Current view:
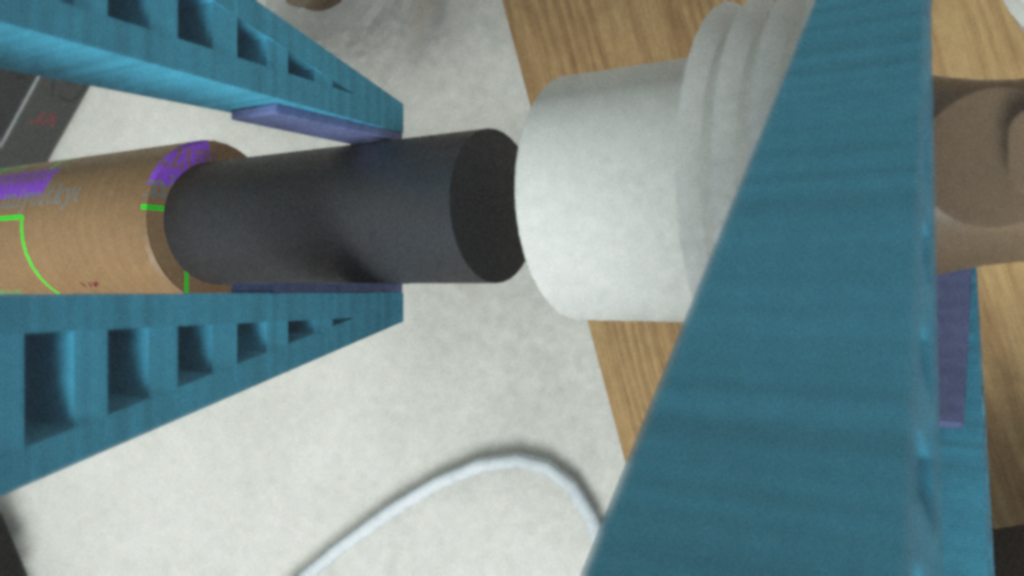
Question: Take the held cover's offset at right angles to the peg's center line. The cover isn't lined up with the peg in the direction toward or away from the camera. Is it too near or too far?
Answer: Too far
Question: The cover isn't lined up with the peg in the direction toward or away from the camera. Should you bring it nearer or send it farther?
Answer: Nearer
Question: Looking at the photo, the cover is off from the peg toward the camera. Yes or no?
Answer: No
